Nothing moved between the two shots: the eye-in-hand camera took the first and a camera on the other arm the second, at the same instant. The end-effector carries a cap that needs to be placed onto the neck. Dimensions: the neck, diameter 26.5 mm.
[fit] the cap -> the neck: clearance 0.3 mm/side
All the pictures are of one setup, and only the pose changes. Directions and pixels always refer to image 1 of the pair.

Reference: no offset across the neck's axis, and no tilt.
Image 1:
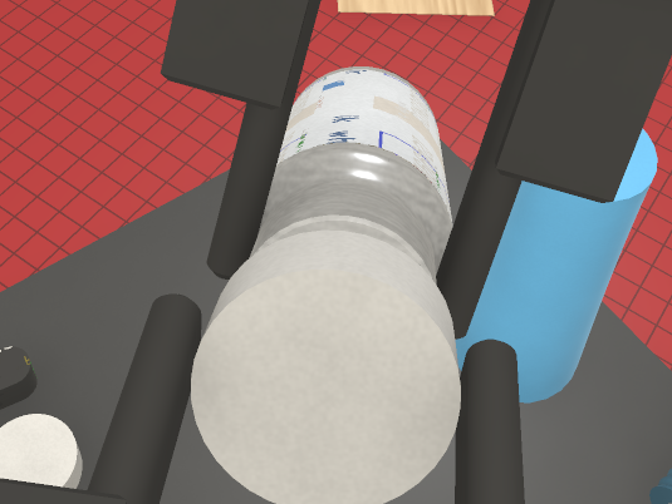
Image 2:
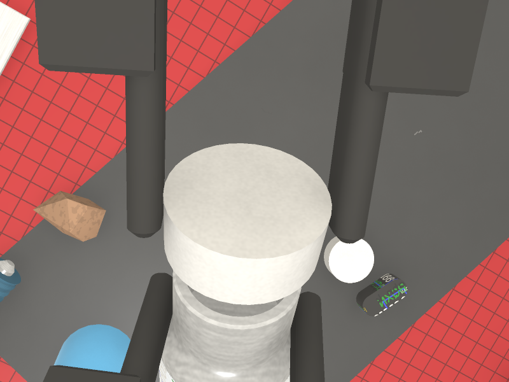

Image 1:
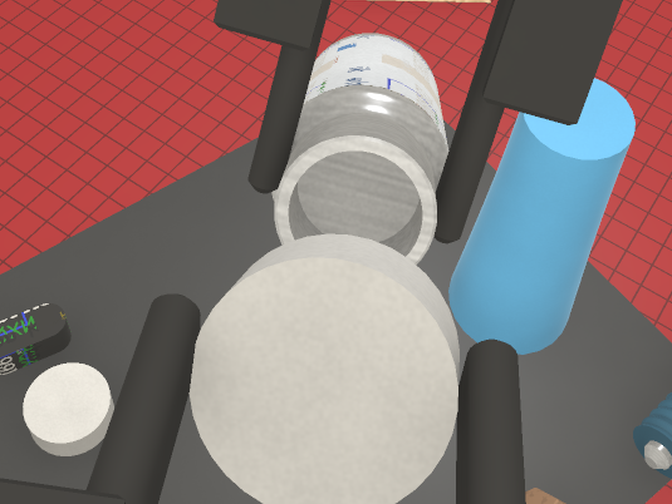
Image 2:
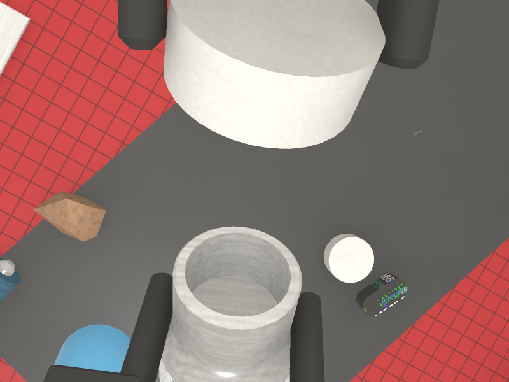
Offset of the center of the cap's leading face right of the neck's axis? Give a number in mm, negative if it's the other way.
-0.1
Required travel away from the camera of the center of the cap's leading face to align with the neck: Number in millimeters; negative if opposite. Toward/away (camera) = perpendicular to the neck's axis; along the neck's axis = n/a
-3.0
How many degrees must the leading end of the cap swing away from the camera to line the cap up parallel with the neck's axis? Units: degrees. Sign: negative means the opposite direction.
-8
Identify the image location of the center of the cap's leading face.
(336, 353)
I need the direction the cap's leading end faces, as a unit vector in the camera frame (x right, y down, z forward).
[0.11, -0.11, 0.99]
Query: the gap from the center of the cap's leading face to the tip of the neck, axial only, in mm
42.2 mm
